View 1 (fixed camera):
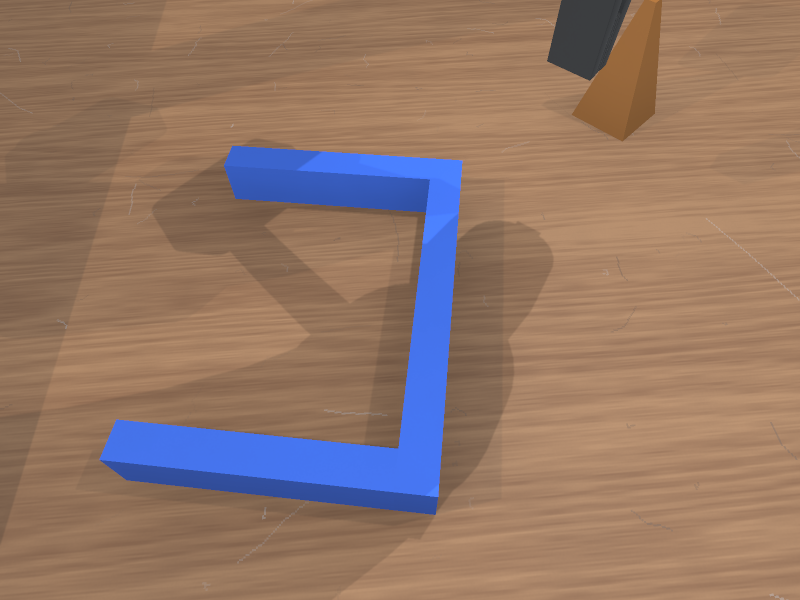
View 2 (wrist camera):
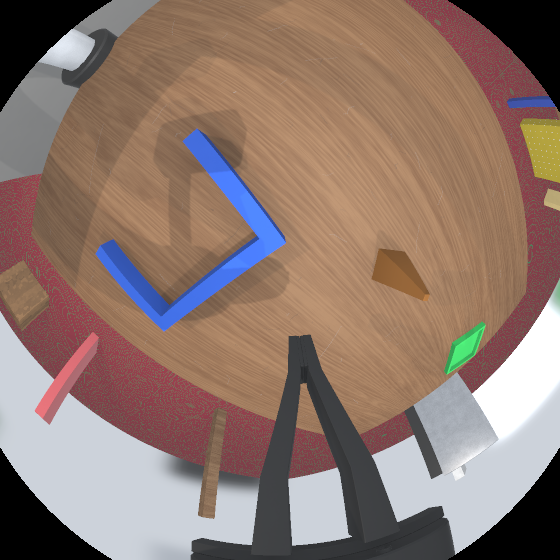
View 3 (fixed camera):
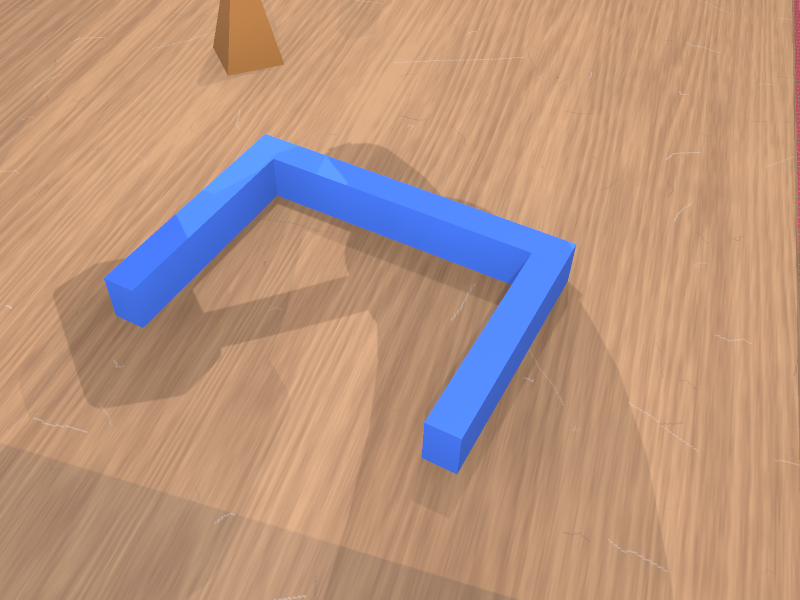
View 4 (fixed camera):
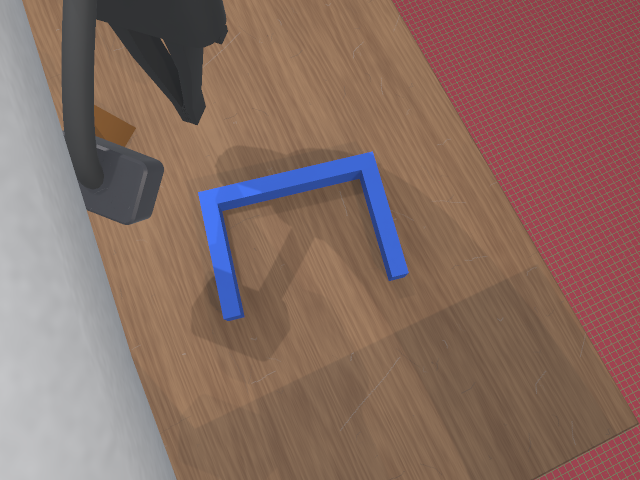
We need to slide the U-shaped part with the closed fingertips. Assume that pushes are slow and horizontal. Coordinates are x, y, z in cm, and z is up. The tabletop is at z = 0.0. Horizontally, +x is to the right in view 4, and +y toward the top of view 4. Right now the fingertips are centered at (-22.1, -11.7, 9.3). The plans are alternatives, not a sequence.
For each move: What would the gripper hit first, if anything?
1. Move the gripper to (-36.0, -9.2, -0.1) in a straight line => The pyramid
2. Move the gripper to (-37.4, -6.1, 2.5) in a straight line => The pyramid
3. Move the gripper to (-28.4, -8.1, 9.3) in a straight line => Nothing
